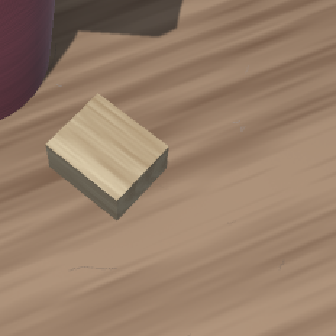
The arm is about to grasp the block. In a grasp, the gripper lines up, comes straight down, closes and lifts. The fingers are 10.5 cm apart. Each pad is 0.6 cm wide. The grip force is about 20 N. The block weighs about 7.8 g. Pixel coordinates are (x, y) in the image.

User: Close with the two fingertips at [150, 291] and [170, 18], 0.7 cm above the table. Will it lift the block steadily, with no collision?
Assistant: No
